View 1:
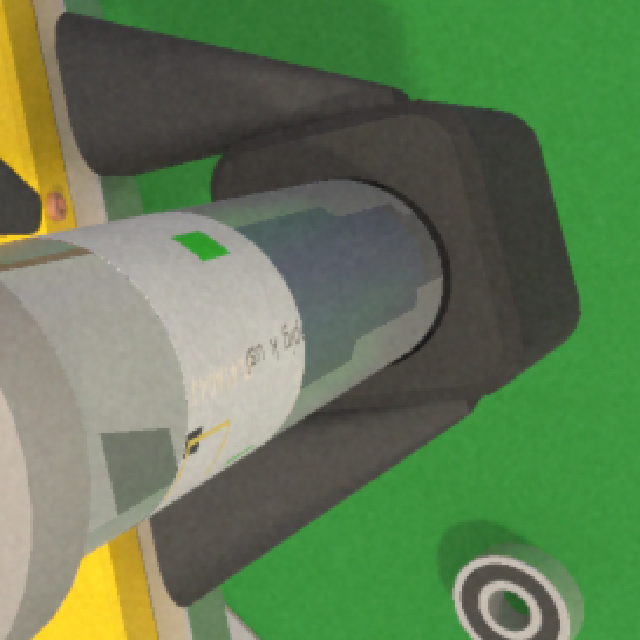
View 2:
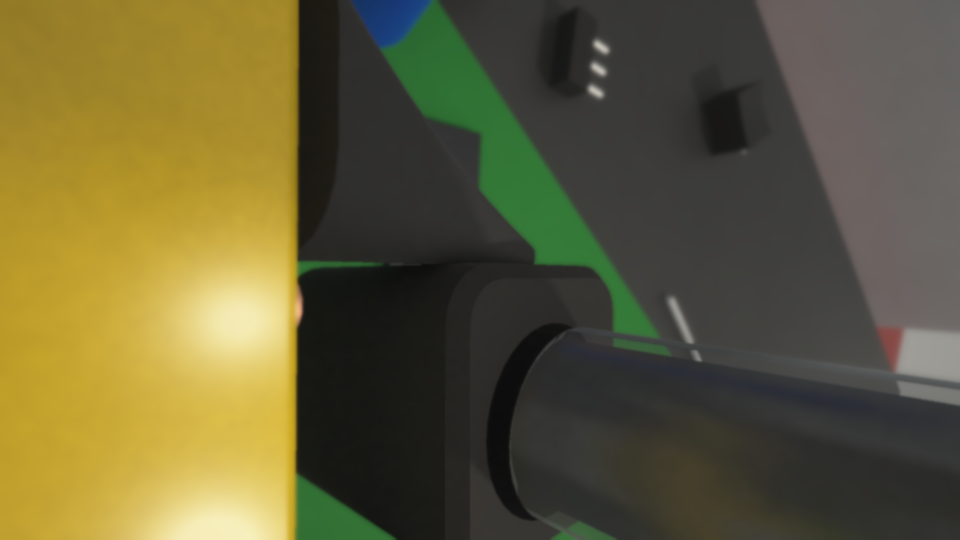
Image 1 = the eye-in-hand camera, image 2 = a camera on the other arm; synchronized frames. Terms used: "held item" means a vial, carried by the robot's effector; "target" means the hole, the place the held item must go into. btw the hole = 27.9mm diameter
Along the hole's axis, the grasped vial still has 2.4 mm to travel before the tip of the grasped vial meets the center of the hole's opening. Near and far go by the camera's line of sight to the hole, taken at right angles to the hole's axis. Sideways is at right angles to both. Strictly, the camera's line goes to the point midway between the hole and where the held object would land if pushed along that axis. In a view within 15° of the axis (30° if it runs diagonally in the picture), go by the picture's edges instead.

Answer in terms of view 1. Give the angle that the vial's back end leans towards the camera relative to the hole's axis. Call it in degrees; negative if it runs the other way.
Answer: -1
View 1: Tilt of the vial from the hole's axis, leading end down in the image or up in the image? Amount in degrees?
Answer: 3° up
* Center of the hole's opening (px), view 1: (346, 274)
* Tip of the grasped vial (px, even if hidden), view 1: (343, 273)
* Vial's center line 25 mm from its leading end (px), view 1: (276, 299)
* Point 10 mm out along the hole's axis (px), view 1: (323, 280)
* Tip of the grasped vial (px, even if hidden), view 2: (567, 420)
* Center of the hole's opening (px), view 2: (552, 418)
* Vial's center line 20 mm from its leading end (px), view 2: (714, 466)
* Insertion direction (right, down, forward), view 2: [-0.71, 0.01, 0.70]
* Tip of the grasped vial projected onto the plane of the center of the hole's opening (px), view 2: (553, 416)
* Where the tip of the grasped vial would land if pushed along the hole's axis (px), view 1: (348, 272)
